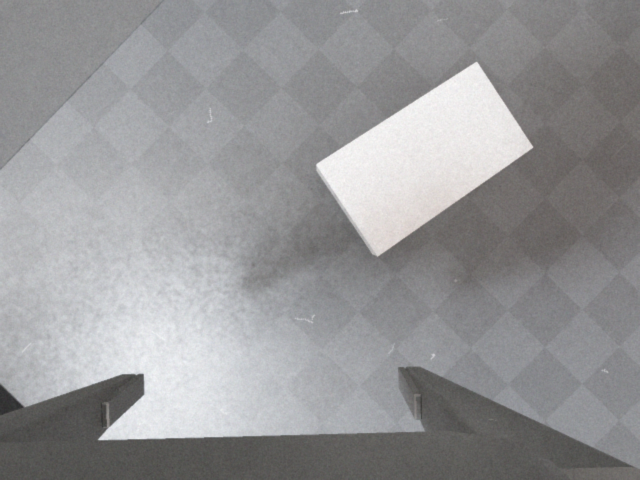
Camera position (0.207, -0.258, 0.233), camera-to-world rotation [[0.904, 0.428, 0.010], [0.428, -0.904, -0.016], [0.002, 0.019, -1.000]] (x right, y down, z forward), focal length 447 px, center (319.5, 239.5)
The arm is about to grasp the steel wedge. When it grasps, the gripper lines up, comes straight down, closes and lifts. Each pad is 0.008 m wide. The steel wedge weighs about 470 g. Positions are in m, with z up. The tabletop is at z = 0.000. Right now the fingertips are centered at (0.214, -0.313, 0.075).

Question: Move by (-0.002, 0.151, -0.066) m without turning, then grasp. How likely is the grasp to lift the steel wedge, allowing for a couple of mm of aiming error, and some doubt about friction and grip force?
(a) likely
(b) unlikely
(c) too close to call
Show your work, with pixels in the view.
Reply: Open fingertips: (321, 64) and (502, 60)
Their height above the table: 0.009 m
Way in: clear.
Between the pads: nothing. They close 0.004 m short of it.
Answer: b

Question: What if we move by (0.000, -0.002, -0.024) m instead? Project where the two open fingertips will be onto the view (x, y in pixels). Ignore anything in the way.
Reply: (165, 368) and (386, 362)

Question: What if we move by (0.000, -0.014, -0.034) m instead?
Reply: (162, 385) and (370, 379)

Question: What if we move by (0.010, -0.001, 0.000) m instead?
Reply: (169, 397) and (422, 390)

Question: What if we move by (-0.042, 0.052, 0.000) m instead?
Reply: (99, 200) and (354, 194)

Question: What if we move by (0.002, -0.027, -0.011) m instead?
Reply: (130, 440) and (366, 433)

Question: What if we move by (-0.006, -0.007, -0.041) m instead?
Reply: (161, 362) and (363, 357)

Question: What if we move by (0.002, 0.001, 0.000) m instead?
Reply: (151, 384) and (404, 377)
